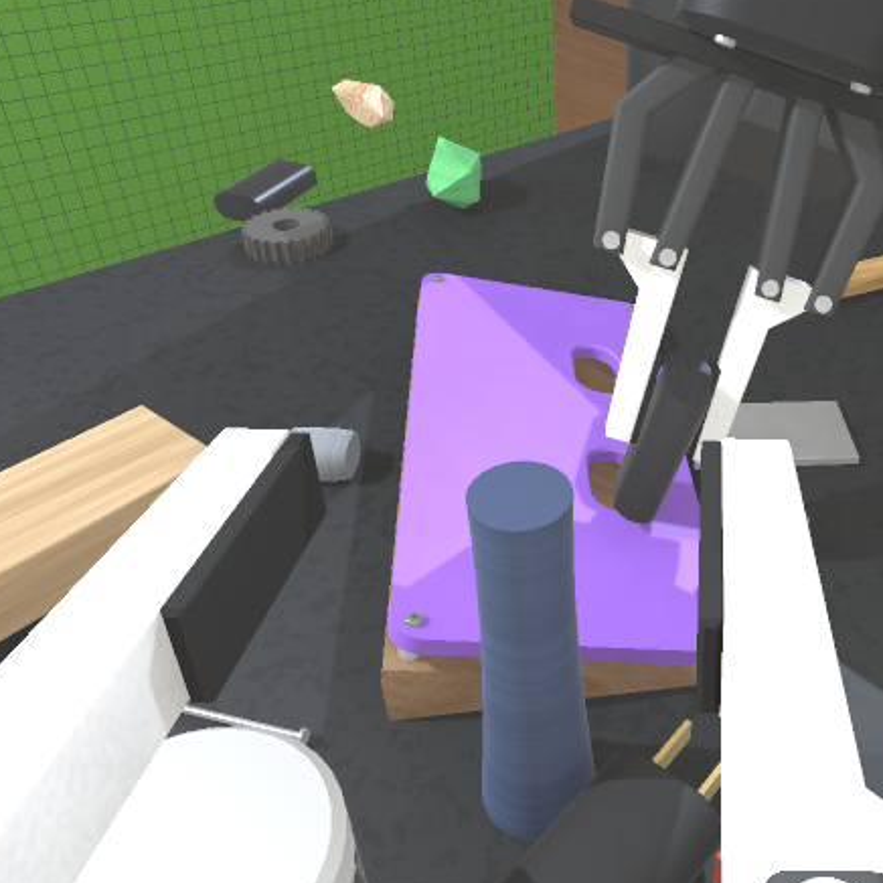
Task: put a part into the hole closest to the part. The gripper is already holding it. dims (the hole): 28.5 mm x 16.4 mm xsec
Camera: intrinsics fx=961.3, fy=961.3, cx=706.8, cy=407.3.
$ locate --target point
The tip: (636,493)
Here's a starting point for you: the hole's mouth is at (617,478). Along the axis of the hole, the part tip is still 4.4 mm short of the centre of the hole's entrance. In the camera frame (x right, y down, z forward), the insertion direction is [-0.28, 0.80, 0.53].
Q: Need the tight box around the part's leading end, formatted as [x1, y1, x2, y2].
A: [613, 464, 658, 523]
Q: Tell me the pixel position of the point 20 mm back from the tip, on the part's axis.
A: (659,442)
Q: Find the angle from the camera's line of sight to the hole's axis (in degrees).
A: 52
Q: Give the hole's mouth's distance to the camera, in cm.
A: 29.2 cm
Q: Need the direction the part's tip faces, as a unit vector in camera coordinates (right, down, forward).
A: [-0.36, 0.76, 0.54]
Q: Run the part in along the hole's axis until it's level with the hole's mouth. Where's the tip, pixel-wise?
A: (633,504)
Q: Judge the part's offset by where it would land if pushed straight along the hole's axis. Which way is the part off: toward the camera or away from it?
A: Toward the camera, 9.8 mm.
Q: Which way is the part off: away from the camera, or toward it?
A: toward
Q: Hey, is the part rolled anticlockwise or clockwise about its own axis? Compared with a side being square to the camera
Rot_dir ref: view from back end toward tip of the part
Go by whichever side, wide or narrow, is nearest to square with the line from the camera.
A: Anticlockwise
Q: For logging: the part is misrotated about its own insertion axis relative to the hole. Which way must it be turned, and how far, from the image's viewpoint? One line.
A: counterclockwise 11 degrees
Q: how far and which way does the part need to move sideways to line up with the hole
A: 6.7 mm left
